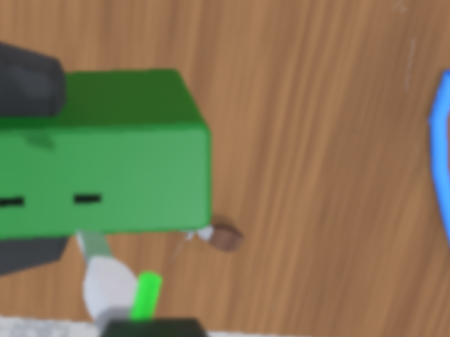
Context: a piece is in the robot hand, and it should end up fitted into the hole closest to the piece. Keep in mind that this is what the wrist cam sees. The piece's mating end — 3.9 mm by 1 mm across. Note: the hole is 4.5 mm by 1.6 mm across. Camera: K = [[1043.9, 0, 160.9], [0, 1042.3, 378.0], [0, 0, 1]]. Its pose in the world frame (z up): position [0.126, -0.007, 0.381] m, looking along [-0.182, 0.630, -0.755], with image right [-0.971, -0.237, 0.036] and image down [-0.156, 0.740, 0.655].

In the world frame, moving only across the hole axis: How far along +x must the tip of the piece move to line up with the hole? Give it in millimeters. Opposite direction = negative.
-0.1

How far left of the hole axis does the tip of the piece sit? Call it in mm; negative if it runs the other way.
0.1

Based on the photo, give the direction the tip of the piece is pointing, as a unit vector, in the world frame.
[0.11, 0.23, -0.97]

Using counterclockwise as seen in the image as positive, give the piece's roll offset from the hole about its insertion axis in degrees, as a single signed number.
-14

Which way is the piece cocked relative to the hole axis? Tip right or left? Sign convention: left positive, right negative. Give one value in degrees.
6

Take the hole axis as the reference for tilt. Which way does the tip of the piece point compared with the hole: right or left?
Left

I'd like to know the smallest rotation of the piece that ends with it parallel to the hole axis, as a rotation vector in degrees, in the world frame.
[1, 6, 1]

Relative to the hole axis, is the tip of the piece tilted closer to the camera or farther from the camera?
closer

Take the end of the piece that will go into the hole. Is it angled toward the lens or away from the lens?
Toward the lens
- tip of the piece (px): x=90, y=234
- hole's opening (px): x=87, y=198
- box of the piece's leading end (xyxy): [76, 228, 103, 239]
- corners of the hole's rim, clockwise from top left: x=72, y=194, x=100, y=193, x=101, y=202, x=73, y=204
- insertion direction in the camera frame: [-0.09, -0.46, 0.88]
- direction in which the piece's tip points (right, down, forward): [-0.19, -0.48, 0.85]
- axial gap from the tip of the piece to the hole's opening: 17.7 mm
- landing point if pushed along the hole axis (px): x=86, y=196
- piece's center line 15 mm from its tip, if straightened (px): x=93, y=272
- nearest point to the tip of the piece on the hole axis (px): x=90, y=236
